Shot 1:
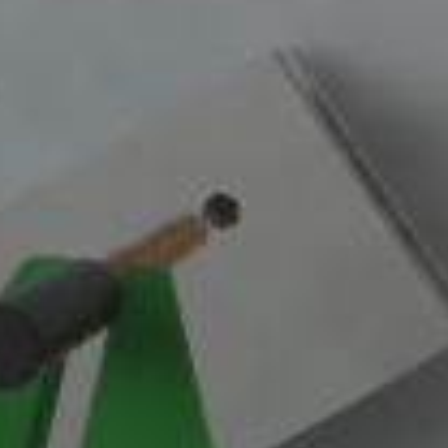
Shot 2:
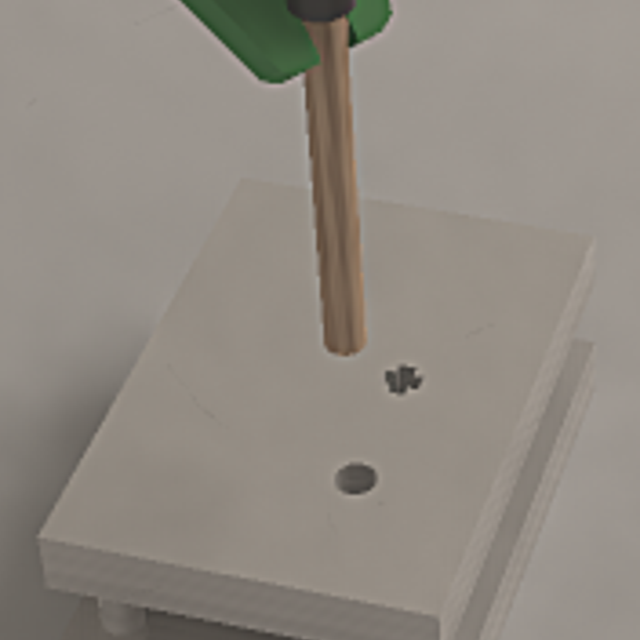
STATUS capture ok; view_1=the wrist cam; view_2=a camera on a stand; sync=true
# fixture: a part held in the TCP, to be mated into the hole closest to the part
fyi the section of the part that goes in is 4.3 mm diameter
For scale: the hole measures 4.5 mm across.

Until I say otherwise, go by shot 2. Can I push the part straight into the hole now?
Yes. It's lined up and straight, so slide it straight in.
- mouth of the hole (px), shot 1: x=221, y=211
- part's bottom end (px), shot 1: x=190, y=231
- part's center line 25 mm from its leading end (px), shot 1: x=134, y=265
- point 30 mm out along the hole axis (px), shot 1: x=169, y=245
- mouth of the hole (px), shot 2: x=355, y=479
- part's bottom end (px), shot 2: x=345, y=344
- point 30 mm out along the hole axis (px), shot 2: x=338, y=258
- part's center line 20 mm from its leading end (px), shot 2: x=334, y=187
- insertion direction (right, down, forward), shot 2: [0.02, 0.79, 0.62]
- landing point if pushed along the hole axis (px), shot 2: x=356, y=478
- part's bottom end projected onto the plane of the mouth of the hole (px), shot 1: x=220, y=211
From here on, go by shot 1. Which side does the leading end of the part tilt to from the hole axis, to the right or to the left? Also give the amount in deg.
1° right
